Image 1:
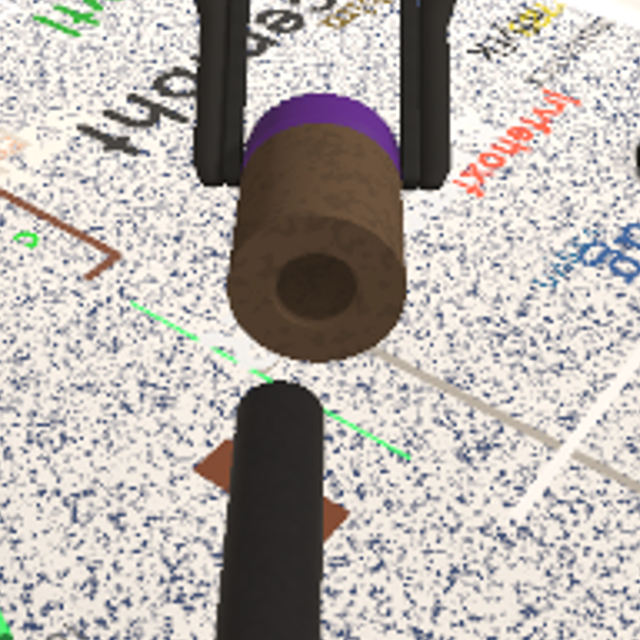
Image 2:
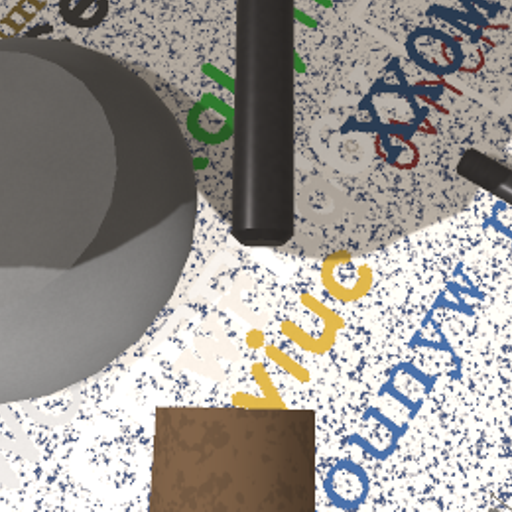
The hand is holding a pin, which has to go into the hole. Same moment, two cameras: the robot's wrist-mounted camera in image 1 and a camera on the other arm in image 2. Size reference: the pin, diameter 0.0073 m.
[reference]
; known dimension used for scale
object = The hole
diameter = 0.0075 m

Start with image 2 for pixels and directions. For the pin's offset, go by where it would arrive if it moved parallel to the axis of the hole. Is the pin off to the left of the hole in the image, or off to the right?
It's off to the right.
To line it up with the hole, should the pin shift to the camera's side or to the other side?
the other side
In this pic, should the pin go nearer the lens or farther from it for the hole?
Farther
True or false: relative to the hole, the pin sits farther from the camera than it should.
False
